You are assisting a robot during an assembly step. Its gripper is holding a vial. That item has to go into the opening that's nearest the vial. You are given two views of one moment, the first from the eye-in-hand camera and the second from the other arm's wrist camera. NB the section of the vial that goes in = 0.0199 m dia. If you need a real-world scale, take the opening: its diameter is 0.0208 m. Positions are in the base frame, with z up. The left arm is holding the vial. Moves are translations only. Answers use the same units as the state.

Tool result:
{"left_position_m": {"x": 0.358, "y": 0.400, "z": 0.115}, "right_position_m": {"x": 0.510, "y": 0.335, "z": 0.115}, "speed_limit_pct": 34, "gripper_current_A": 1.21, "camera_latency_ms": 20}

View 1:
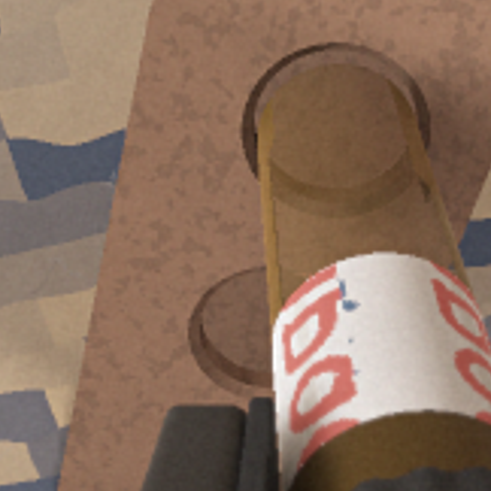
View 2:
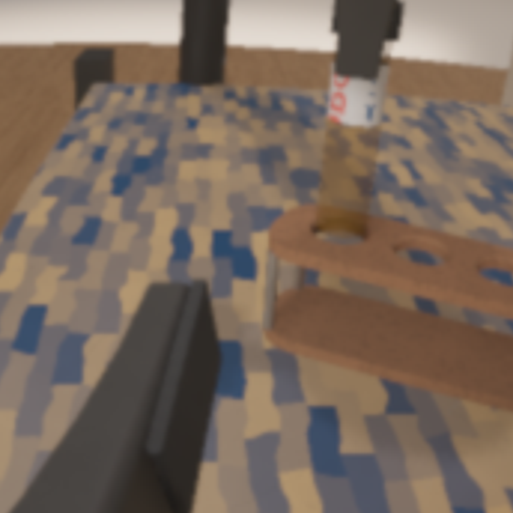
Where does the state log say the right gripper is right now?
{"x": 0.510, "y": 0.335, "z": 0.115}

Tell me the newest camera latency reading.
20 ms
